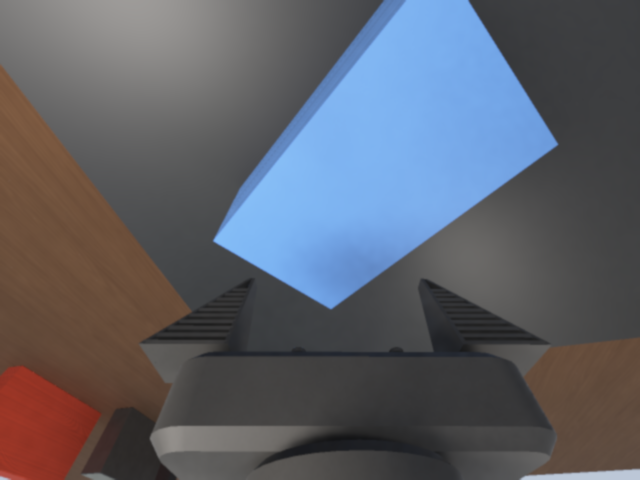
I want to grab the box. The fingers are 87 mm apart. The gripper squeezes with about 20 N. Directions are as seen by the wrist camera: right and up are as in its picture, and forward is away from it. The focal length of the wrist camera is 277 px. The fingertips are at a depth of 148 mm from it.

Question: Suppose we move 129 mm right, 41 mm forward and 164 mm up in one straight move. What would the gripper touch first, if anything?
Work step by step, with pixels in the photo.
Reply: Path of the gripper's tip: (337, 283) to (523, 32)
Height above the table: 127 mm to -4 mm
After 78 mm, a finger hits the box at (498, 172).
Answer: The box

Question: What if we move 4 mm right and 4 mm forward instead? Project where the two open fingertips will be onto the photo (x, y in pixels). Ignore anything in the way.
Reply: (264, 281) and (423, 282)

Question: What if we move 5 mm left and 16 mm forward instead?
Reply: (253, 278) and (401, 279)
